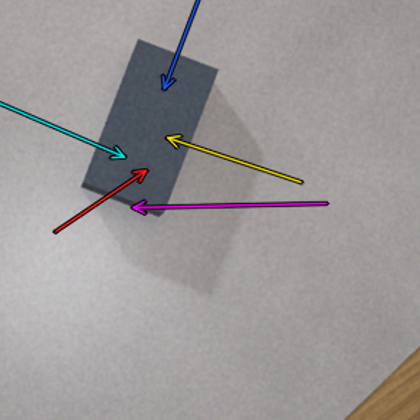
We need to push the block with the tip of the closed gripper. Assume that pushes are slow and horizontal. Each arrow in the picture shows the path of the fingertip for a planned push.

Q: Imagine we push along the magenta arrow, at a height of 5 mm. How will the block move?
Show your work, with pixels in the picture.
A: The push goes from (326, 203) to (133, 207).
In the picture, it goes mostly left.
The center of mass is at (148, 129).
The push's line passes below the center of mass.
Pushing left, below the center of mass, turns it clockwise.
Answer: It slides, and turns clockwise by about 35° (seen from above).
